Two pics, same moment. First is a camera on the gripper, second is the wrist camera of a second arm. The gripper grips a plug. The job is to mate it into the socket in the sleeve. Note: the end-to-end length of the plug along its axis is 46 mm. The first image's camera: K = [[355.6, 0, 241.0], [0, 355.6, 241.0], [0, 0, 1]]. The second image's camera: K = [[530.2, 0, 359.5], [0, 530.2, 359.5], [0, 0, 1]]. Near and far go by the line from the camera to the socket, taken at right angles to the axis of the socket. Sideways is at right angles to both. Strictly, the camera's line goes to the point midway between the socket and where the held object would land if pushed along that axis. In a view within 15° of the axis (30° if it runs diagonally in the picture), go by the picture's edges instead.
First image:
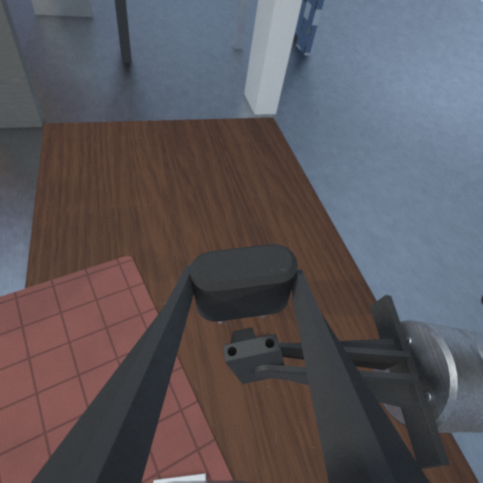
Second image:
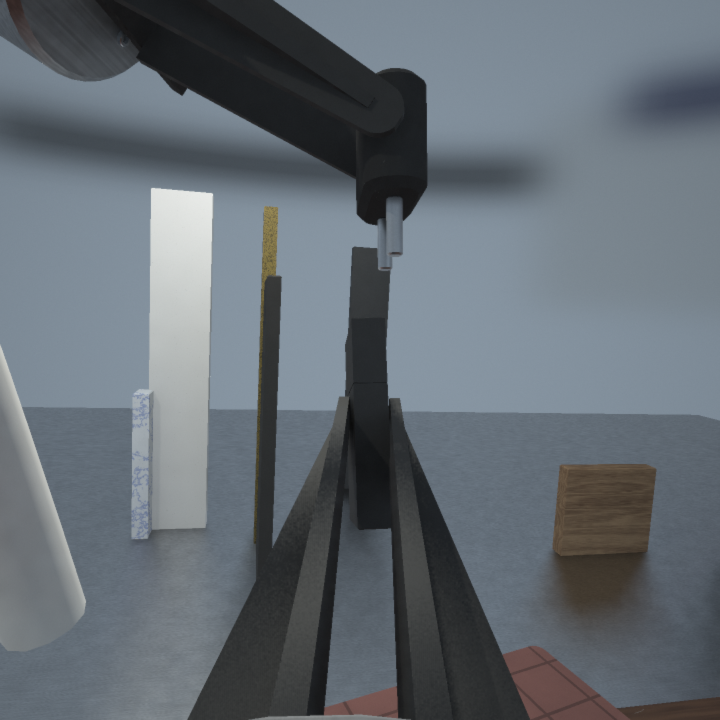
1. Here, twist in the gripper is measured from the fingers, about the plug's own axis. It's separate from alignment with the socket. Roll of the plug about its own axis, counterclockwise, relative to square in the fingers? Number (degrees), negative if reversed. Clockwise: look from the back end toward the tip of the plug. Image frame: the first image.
11.0
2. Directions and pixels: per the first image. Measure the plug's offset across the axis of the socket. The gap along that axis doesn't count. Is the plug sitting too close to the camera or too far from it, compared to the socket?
Too far
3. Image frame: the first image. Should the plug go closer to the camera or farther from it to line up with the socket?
Closer
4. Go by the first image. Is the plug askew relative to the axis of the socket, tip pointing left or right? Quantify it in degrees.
10.6° left
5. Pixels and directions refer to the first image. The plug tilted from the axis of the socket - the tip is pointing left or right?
left
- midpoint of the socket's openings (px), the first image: (250, 347)
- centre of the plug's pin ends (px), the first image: (242, 316)
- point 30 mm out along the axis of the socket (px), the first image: (240, 325)
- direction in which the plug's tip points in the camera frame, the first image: [-0.01, 0.59, 0.81]
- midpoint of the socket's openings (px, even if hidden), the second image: (363, 331)
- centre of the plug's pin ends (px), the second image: (389, 263)
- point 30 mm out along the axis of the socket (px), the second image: (359, 229)
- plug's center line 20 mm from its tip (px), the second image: (389, 192)
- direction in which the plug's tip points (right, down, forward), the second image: [0.01, 1.00, -0.03]
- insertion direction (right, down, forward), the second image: [0.03, 0.98, -0.21]
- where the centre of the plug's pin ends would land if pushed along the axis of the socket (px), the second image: (392, 330)
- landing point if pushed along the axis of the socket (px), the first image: (248, 331)
